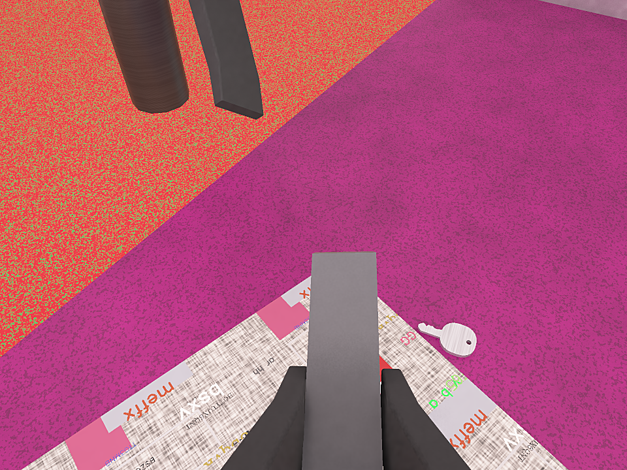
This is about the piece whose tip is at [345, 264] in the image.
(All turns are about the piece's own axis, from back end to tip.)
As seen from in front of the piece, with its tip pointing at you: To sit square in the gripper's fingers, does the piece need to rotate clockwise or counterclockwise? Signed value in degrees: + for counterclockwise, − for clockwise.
+4
